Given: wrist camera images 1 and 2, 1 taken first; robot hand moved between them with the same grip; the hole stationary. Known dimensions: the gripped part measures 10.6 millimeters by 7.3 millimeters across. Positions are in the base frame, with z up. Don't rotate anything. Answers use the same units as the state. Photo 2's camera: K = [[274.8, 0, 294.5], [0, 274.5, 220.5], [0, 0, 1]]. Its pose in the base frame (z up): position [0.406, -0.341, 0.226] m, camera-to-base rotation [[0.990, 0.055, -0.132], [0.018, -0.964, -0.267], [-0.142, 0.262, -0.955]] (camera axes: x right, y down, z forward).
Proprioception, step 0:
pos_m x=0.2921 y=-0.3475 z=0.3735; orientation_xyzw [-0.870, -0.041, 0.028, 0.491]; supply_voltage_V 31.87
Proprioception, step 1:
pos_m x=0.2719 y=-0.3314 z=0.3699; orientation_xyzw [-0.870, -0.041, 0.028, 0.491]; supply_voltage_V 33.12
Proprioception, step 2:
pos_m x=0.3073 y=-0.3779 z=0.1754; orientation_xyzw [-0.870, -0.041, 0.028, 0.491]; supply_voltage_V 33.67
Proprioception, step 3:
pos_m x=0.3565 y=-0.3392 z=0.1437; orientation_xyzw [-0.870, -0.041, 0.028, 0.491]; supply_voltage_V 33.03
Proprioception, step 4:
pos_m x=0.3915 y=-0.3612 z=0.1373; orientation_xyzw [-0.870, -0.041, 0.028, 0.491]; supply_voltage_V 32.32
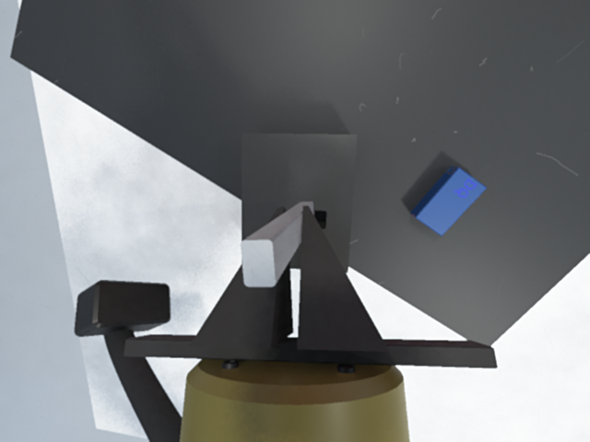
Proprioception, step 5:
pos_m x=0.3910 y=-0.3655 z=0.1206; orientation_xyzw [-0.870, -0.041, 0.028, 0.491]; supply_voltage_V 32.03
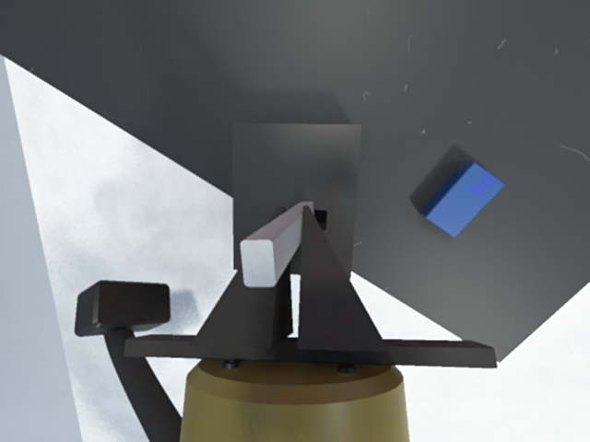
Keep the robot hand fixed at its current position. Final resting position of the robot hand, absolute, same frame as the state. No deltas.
x=0.3910 y=-0.3655 z=0.1206
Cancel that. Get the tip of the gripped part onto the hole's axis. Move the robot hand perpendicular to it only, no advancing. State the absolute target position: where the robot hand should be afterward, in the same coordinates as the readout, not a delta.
x=0.3974 y=-0.3710 z=0.1211
